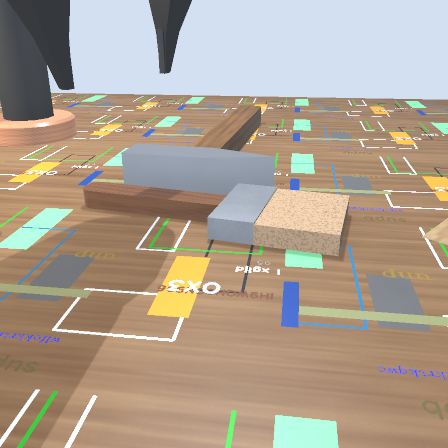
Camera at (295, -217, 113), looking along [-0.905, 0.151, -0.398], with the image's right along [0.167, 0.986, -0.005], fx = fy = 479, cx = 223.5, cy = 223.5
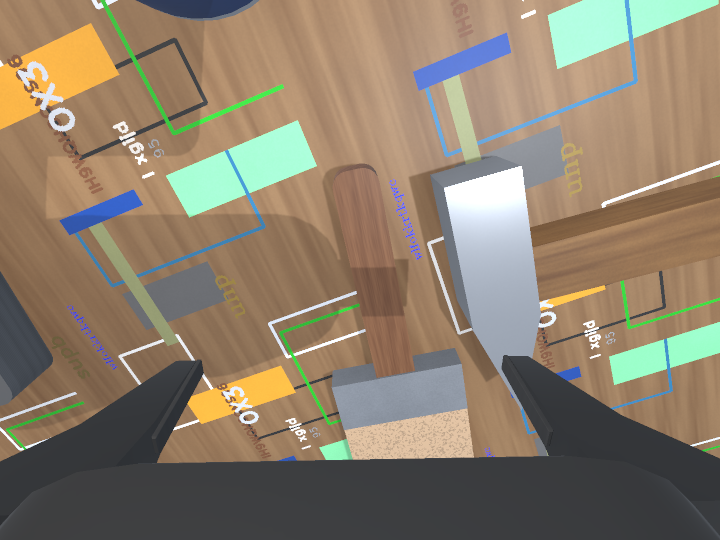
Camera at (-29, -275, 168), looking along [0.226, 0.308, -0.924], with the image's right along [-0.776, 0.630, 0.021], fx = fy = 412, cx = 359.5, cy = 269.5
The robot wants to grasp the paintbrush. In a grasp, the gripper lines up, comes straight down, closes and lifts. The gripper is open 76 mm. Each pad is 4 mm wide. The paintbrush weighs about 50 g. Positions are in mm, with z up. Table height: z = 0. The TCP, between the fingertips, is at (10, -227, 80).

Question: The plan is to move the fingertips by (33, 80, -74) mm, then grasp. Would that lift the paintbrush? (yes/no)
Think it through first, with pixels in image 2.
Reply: Open fingertips: (327, 416) and (479, 413)
Their height above the table: 7 mm
Way in: clear.
The fingers overlap it by 6 mm from their tips.
Width at the pads: 61 mm
Once gripped, the pads press on it about 10° from head-on.
Weight: about 50 g
Center of mass: (397, 380), 21 mm horizontally from the middle of where it's gripped
The pads can hold that.
Answer: yes

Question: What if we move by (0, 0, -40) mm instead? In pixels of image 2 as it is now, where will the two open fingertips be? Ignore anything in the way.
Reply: (241, 296) and (463, 294)

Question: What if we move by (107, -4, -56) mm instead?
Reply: (68, 415) and (244, 412)
